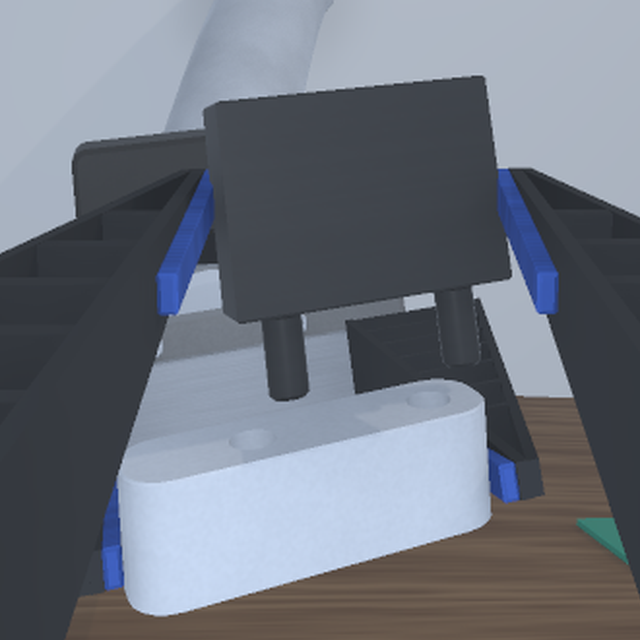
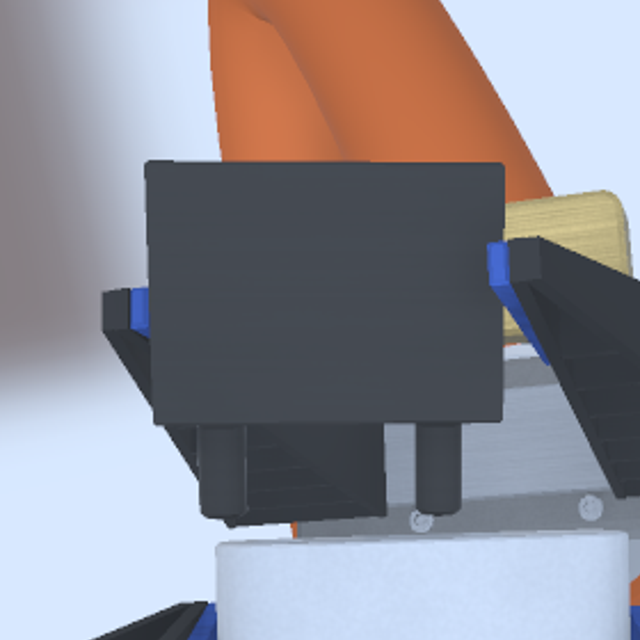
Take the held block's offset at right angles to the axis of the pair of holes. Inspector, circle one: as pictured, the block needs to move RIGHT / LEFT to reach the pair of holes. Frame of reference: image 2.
Right

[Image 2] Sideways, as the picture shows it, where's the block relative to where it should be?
Too far left

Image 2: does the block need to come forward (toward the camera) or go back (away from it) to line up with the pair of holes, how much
back, 3.2 mm

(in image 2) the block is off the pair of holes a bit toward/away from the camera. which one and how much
toward, 3.2 mm

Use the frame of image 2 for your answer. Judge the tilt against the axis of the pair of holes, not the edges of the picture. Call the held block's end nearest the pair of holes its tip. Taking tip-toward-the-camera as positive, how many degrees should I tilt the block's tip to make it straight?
9 degrees

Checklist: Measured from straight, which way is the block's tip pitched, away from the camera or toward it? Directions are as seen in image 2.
The tip is pitched 9° away from the camera.
